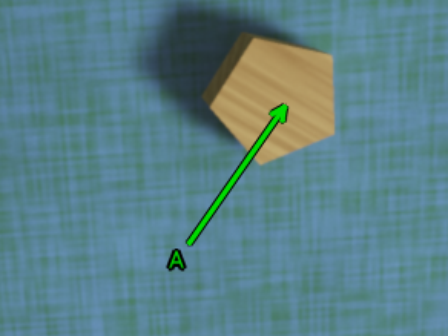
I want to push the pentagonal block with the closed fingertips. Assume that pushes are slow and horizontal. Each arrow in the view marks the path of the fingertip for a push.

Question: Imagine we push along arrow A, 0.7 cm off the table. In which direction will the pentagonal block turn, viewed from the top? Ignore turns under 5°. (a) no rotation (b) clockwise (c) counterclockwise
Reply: c
